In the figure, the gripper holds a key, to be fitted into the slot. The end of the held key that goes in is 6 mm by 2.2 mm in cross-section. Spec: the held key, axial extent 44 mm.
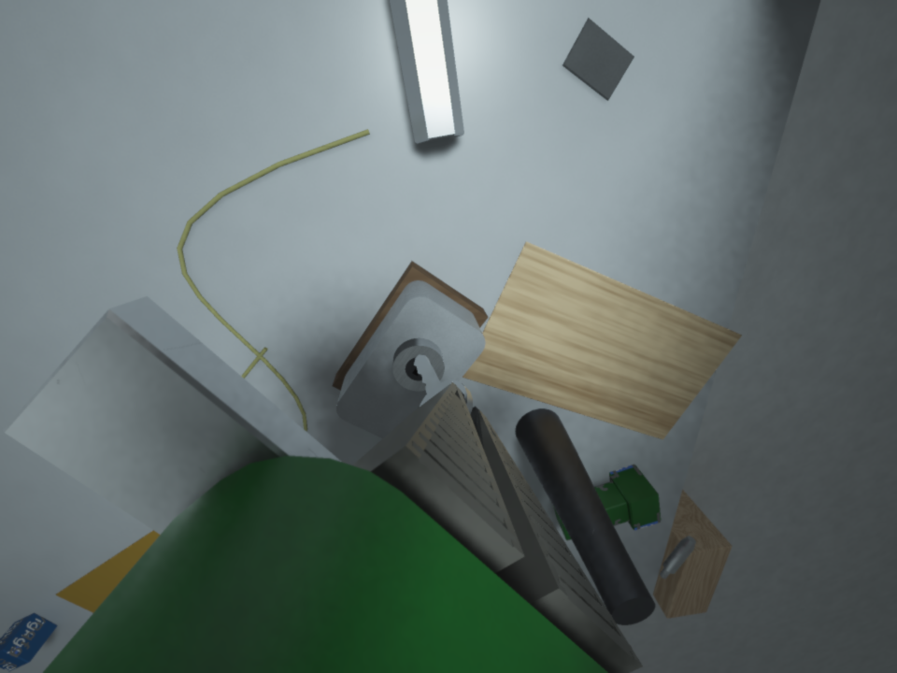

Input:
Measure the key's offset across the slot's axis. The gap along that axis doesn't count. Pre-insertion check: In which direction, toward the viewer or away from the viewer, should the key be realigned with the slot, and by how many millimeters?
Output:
Away from the viewer, 10 mm
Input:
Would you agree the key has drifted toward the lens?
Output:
Yes
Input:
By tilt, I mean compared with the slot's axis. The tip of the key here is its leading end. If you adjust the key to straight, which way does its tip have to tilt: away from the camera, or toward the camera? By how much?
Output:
Away from the camera, 7 degrees
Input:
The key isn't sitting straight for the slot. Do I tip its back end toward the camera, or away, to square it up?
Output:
Toward
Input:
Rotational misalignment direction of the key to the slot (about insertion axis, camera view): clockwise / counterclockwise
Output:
clockwise
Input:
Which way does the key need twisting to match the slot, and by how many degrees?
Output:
Counterclockwise, 14°
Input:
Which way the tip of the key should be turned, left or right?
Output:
It should be turned to the right.
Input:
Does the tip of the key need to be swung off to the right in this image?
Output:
Yes.
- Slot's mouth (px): (418, 369)
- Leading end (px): (418, 357)
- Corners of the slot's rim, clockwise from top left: (420, 361), (425, 364), (417, 376), (411, 373)
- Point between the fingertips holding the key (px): (449, 414)
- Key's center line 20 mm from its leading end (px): (432, 386)
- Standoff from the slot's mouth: 9 mm
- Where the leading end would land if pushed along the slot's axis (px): (418, 348)
